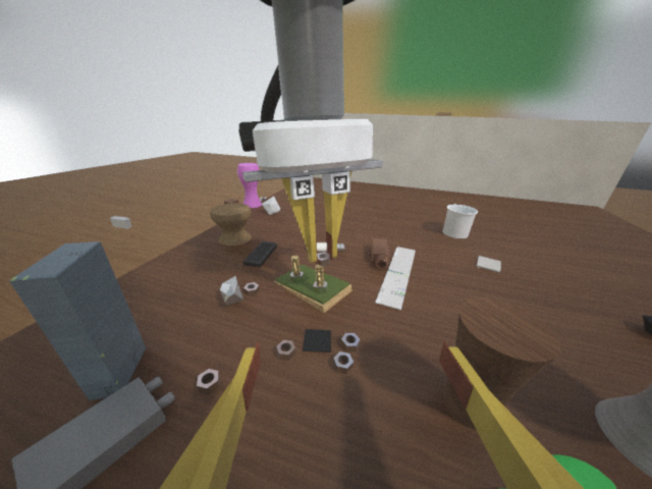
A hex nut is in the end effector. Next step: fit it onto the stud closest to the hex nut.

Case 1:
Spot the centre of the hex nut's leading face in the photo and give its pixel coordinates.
(323,262)
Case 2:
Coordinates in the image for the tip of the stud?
(319,266)
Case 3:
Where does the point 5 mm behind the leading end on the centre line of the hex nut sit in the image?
(322,257)
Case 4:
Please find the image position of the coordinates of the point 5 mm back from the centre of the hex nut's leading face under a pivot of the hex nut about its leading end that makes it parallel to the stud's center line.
(322,257)
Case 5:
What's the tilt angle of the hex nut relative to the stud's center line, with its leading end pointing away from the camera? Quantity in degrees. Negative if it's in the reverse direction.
6
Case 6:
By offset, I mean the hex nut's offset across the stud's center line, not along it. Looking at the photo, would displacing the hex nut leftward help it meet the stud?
Yes
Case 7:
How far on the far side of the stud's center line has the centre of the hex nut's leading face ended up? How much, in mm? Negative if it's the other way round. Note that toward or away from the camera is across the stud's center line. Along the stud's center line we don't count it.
-2.3
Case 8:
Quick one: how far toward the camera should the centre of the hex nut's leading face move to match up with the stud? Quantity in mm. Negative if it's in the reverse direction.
-2.3
